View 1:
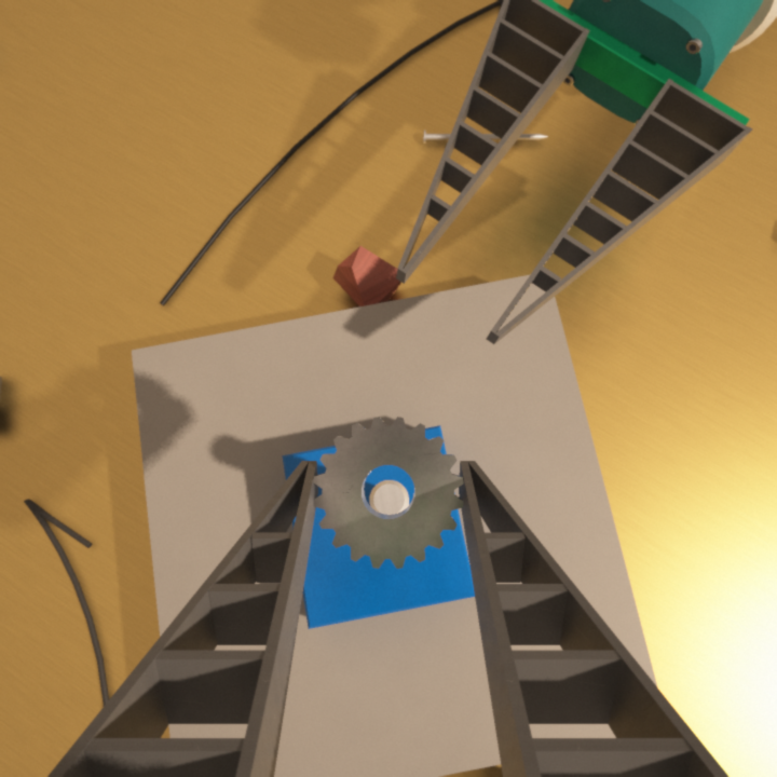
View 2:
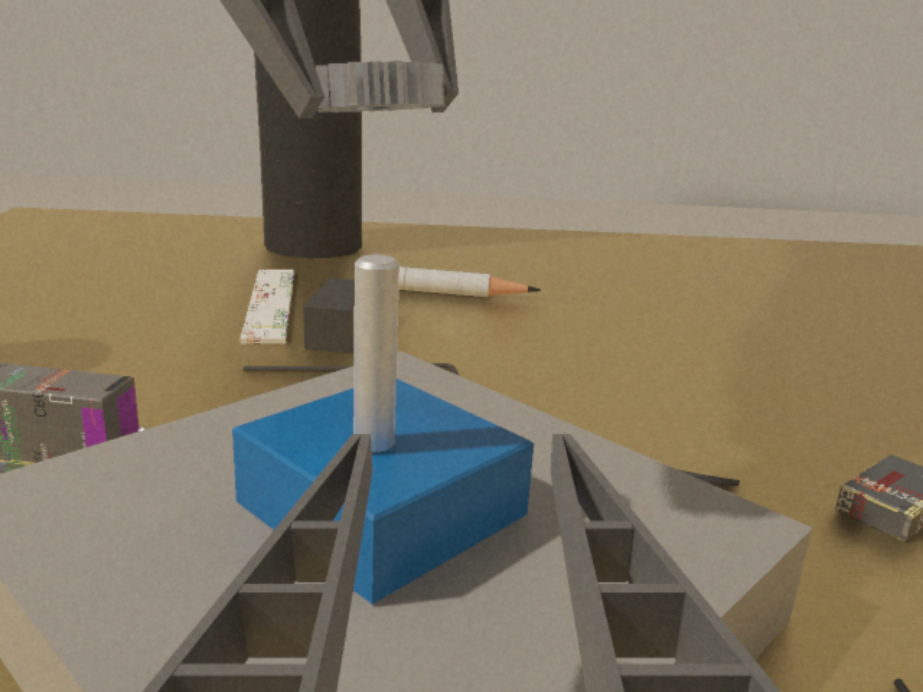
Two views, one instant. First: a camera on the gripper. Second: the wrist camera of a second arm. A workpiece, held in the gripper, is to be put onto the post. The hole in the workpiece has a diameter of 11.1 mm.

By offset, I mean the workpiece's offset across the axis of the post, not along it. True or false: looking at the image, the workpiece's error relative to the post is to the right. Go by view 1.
True
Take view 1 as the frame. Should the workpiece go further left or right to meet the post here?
left
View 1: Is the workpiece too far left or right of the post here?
right
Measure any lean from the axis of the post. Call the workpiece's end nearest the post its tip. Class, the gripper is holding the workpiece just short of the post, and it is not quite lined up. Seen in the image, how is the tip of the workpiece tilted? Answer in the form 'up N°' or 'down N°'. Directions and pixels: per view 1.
up 8.6°
